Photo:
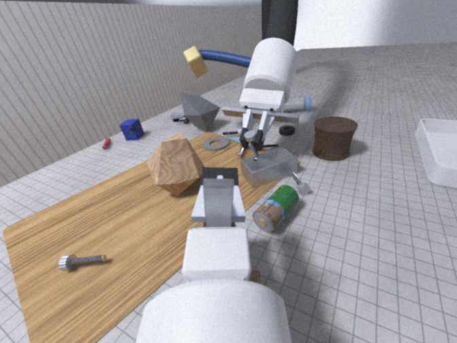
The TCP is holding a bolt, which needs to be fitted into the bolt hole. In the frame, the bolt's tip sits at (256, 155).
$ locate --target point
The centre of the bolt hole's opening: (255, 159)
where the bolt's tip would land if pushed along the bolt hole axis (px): (256, 158)
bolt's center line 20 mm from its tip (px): (252, 144)

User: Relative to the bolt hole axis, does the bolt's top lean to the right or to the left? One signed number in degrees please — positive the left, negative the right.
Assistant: 10.9

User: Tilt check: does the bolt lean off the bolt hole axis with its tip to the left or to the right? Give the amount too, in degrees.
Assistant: 10.9° right
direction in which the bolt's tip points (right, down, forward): [0.27, 0.64, 0.72]

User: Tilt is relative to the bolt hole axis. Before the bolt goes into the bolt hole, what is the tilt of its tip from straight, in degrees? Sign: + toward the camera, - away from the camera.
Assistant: -11.7°

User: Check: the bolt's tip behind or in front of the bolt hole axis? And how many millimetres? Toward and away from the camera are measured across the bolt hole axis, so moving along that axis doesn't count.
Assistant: Hard to tell from this view: probably between 3.0 mm in front and 8.0 mm behind. I'd look again from closer, or from another side.
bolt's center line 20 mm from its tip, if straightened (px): (255, 142)
